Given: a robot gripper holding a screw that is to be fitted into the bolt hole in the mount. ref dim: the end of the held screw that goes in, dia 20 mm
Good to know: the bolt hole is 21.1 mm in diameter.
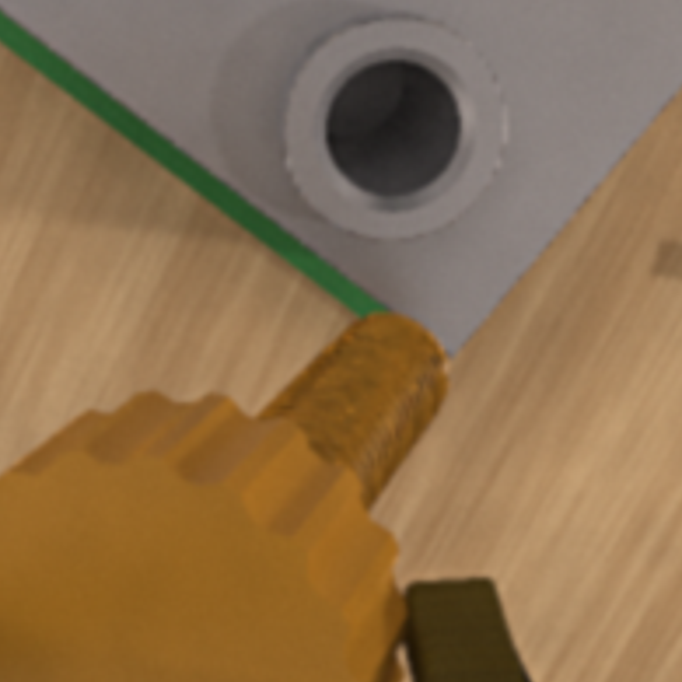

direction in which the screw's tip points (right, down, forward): [0.30, -0.31, 0.90]
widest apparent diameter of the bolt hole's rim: 140 px
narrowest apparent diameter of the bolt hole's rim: 134 px
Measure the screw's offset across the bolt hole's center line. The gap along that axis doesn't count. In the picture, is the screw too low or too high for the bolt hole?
It's too low in the picture.
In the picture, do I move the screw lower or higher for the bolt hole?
Move it higher in the picture.
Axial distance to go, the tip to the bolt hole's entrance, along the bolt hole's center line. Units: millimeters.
Unclear from nearly end-on: probably 0 to 20 mm. A look from the side would help.
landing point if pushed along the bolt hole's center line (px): (385, 362)
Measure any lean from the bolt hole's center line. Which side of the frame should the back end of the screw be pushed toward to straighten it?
Right
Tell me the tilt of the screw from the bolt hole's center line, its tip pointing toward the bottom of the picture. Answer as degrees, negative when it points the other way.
0
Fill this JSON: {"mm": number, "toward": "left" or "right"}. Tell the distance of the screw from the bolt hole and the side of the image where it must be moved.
{"mm": 0.9, "toward": "right"}
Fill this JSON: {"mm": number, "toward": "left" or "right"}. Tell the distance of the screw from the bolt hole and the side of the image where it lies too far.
{"mm": 0.9, "toward": "left"}
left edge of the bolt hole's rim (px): (326, 132)
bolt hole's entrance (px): (395, 131)
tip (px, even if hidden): (390, 371)
